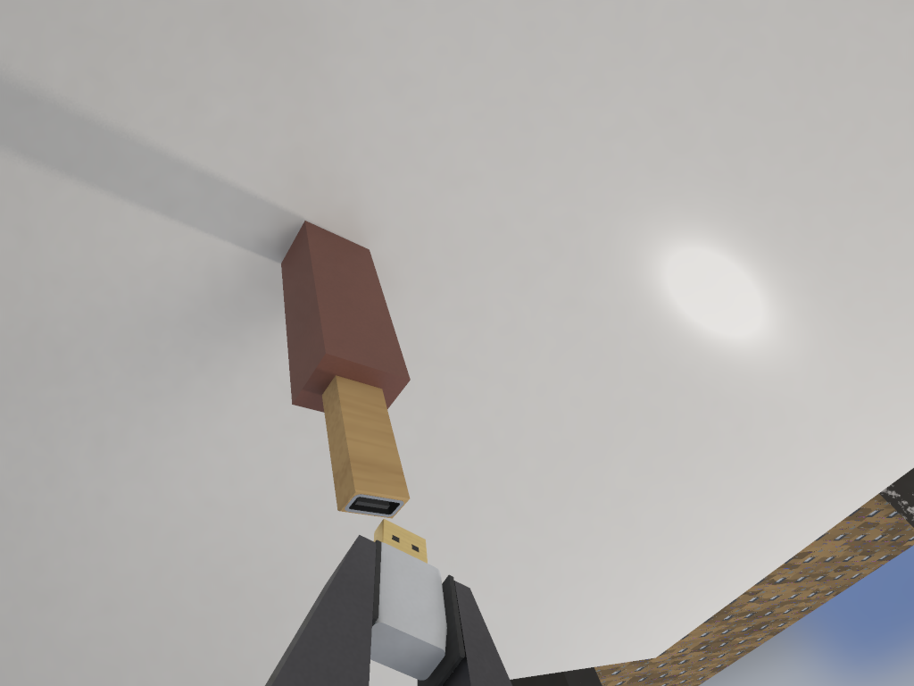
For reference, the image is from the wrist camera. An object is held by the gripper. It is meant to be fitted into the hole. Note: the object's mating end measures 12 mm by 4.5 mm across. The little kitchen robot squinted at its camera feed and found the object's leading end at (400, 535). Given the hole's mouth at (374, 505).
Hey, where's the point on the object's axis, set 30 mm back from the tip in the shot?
(401, 634)
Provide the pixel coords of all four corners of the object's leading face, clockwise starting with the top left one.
(383, 517), (426, 539), (416, 552), (373, 532)
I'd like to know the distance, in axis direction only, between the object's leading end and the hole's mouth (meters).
0.0109 m
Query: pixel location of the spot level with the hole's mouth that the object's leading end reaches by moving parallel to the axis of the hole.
(391, 497)
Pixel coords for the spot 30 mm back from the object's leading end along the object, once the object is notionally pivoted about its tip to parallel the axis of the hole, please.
(430, 669)
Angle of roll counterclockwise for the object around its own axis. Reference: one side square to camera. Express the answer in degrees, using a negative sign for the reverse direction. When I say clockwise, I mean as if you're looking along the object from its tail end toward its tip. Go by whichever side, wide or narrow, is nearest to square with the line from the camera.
-32
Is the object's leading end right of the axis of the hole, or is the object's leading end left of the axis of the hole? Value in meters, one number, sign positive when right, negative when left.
+0.0046
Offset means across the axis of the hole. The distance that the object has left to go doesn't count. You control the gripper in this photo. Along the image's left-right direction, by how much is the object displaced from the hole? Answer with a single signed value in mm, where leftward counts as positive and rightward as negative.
-4.6 mm
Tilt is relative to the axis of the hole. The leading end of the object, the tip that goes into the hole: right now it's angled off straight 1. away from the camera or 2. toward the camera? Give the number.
1
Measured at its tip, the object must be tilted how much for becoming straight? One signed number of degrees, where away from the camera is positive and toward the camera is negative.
-26°
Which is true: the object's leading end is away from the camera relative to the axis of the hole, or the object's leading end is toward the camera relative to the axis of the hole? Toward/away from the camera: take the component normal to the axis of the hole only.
toward
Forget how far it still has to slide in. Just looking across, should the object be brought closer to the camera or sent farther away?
farther away
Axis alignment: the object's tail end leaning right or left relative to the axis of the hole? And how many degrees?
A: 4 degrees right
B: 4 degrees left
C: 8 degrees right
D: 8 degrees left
D
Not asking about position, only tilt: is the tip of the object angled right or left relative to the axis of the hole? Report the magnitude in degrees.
right, 8 degrees
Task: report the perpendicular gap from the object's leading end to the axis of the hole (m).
0.0049 m
